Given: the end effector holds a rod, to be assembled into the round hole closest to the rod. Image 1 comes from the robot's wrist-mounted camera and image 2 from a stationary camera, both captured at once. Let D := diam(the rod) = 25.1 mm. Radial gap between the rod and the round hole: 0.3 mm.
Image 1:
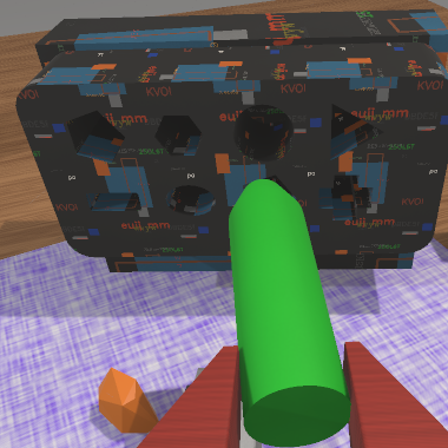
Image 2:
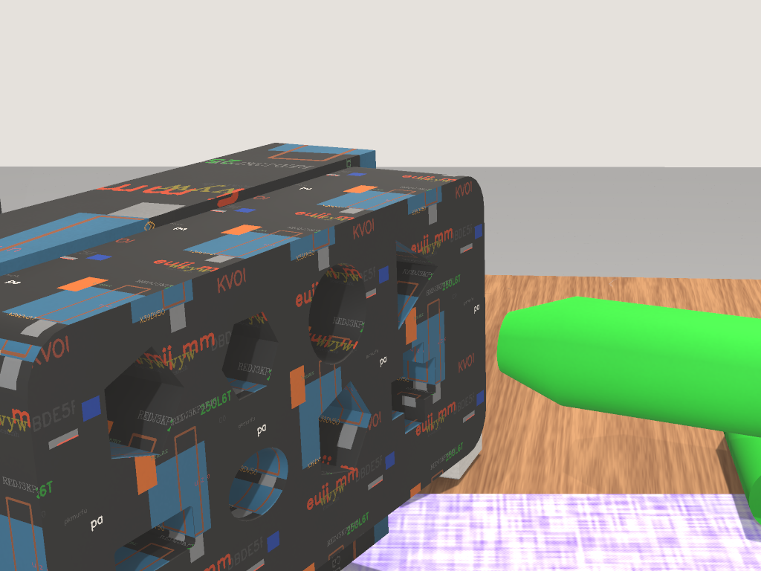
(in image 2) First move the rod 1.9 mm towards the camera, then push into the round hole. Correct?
Not yet. Tilt the rod's back end 8° towards the camera, pivoting on its leading end. Then make that move, and push it straight in.
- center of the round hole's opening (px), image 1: [263, 134]
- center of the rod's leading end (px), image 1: [262, 196]
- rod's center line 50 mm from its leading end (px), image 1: [278, 296]
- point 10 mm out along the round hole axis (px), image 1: [262, 145]
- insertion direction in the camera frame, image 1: [0.01, -0.66, 0.75]
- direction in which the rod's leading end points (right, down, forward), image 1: [-0.13, -0.68, 0.72]
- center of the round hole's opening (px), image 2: [338, 313]
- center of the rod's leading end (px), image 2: [507, 342]
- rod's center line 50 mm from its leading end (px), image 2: [728, 373]
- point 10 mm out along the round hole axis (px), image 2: [372, 319]
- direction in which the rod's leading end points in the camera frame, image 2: [-0.91, -0.12, 0.39]
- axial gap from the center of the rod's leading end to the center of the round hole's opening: 45.9 mm
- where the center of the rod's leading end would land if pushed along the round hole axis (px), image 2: [342, 315]
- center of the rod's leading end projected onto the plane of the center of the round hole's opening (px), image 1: [267, 136]
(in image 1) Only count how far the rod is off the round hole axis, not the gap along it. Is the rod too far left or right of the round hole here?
right
